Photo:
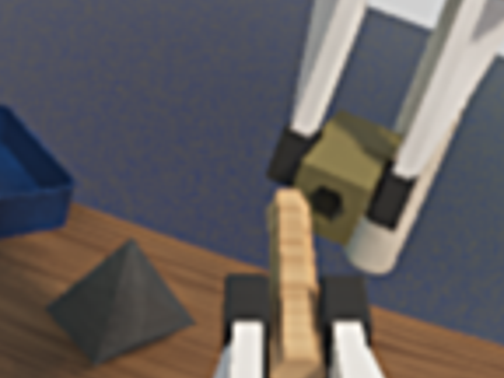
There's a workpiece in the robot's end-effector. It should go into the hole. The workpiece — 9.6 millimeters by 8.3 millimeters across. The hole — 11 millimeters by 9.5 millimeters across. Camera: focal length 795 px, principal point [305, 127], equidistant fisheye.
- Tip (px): [288, 206]
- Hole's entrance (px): [325, 204]
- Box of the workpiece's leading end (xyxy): [269, 190, 306, 221]
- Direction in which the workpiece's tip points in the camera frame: [-0.05, -0.36, 0.93]
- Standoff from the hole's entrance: 10.4 mm
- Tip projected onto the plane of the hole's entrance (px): [298, 192]
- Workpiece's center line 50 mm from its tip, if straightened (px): [216, 297]
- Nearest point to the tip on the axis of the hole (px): [315, 219]
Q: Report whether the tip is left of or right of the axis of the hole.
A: Left
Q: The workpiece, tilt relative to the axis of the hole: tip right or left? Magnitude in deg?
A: Left, 17°
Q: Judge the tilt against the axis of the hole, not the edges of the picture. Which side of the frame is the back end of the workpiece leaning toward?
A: Right
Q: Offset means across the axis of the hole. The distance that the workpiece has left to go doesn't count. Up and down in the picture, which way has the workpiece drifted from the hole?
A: Up
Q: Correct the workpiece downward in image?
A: Yes
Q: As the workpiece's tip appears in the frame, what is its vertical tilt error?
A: Tip tilted up
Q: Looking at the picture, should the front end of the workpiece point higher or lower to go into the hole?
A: lower
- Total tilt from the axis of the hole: 18°
